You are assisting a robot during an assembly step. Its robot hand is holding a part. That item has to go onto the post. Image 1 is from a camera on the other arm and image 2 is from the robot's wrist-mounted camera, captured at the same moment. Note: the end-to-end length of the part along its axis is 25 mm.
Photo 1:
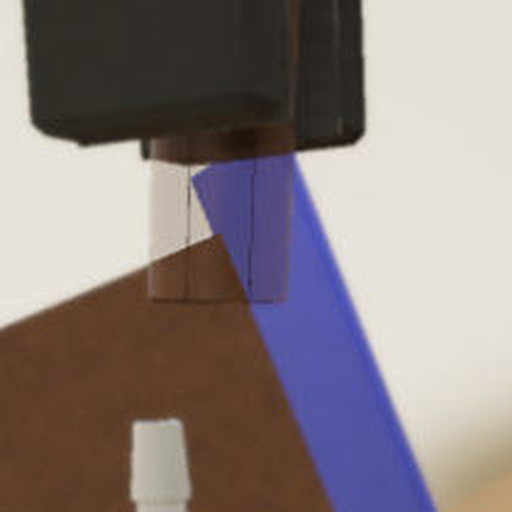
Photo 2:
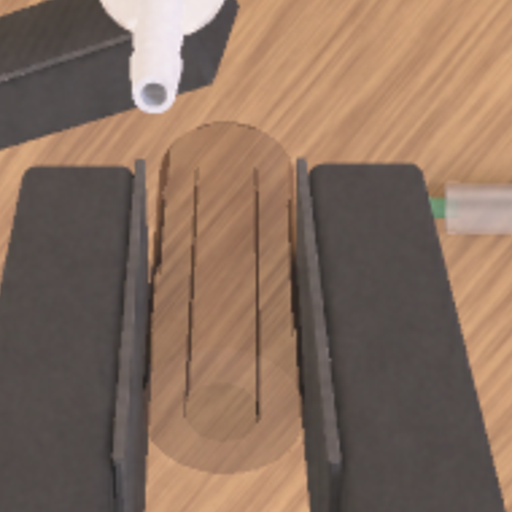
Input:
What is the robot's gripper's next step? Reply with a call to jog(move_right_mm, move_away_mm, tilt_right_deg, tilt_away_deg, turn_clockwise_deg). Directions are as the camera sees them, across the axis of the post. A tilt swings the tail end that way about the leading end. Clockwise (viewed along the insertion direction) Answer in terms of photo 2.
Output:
jog(-5.6, -2.4, 1, -4, 0)
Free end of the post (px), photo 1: (157, 422)
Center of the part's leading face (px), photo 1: (217, 301)
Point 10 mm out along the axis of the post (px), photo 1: (151, 277)
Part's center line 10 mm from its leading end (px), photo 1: (221, 156)
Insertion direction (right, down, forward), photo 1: [0.05, 0.98, 0.19]
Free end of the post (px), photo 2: (154, 94)
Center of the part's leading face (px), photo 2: (226, 176)
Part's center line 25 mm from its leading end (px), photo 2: (222, 411)
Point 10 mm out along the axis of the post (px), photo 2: (149, 158)
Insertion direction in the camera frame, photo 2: [0.07, -0.39, 0.92]
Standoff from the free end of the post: 8 mm
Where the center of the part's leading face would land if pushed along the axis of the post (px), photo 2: (225, 124)
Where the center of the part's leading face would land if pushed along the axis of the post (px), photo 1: (221, 416)

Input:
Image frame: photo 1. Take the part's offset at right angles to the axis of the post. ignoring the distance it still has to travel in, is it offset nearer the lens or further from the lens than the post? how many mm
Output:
further from the lens, 4 mm

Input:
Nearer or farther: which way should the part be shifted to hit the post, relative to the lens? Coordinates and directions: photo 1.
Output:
Nearer
